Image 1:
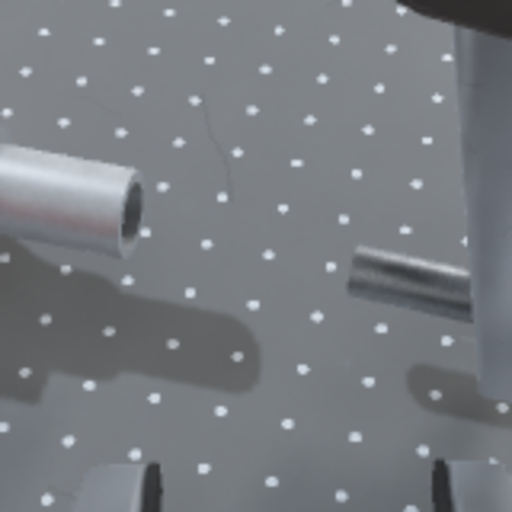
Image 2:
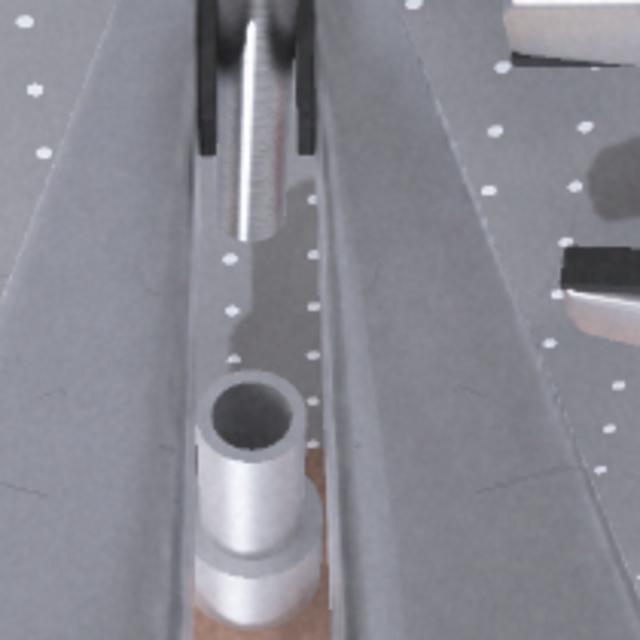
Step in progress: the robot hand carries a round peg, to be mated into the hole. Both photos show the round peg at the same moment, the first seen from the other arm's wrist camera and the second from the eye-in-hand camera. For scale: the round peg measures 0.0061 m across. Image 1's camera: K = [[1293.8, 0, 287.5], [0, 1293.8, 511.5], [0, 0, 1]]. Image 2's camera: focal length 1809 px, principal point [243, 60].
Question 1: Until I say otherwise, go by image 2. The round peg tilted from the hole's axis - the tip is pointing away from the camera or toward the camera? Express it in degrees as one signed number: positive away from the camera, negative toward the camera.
0
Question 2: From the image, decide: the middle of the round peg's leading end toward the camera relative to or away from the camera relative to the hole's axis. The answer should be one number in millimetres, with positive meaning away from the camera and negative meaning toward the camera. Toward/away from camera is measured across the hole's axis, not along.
+2
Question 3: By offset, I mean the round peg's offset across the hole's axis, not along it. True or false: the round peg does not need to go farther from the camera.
True
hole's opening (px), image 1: [132, 215]
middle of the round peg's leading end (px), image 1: [353, 270]
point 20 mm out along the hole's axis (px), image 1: [296, 247]
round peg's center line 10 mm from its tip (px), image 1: [436, 289]
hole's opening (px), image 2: [251, 415]
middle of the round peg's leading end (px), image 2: [250, 214]
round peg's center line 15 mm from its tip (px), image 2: [254, 91]
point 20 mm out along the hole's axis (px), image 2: [251, 284]
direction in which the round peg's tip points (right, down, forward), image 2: [-0.02, 0.72, 0.70]
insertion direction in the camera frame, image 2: [0.00, 0.71, 0.70]
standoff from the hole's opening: 27 mm
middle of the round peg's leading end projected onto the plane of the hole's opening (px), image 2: [250, 397]
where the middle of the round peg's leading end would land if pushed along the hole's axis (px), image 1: [134, 227]
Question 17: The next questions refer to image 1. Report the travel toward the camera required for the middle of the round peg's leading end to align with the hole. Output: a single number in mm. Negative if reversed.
+2
